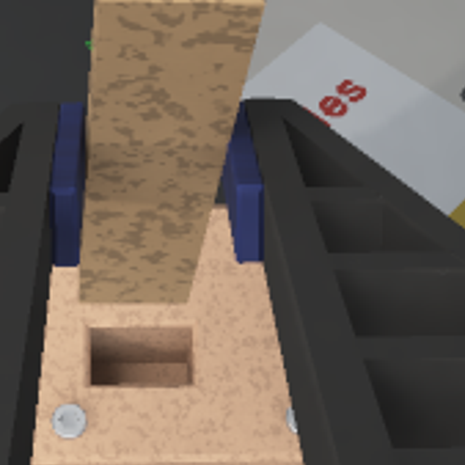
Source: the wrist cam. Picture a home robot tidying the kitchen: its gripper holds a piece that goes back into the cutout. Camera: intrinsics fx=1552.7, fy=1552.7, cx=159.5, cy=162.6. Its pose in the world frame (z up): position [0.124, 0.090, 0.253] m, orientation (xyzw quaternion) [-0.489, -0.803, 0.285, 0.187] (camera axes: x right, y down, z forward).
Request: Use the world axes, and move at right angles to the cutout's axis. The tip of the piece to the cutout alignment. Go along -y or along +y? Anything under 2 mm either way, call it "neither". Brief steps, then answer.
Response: Move right ≈ 1.6 mm, along [-0.42, 0.91, -0.02]
Move farther from the camera ≈ 2.3 mm, along [-0.88, -0.41, 0.26]
y: 1.6 × 0.91 + 2.3 × -0.41 = 0.5 mm
=> neither

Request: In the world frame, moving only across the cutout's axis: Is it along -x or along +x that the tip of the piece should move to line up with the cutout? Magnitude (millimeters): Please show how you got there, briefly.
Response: Move right ≈ 1.6 mm, along [-0.42, 0.91, -0.02]
Move farther from the camera ≈ 2.3 mm, along [-0.88, -0.41, 0.26]
x: 1.6 × -0.42 + 2.3 × -0.88 = -2.7 mm
=> -x, 2.7 mm

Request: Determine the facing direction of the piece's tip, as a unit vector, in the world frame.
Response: [-0.21, -0.16, -0.96]

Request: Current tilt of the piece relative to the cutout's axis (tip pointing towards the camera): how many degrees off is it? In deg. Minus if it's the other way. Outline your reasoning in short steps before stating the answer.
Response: If it were straight, the piece would be seen about 21° from end-on
It's seen about 21° from end-on
Its tail end leans 21 - 21 = 0°
=> 0

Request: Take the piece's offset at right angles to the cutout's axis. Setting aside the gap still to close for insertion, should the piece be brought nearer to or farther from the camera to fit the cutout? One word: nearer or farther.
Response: farther

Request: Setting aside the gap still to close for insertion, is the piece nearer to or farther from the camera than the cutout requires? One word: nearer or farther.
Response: nearer

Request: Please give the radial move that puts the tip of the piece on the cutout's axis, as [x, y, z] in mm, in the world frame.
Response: [-2.7, 0.5, 0.6]

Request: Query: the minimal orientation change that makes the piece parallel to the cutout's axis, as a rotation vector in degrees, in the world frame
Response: [2, 1, -1]
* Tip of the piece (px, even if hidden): [132, 279]
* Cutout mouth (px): [141, 353]
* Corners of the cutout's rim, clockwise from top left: [89, 325], [192, 324], [194, 382], [89, 383]
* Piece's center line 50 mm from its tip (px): [163, 82]
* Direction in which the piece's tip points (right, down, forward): [-0.07, 0.41, 0.91]
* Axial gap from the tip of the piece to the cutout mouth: 34.9 mm
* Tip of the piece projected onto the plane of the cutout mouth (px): [129, 369]
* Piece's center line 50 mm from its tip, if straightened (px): [139, 77]
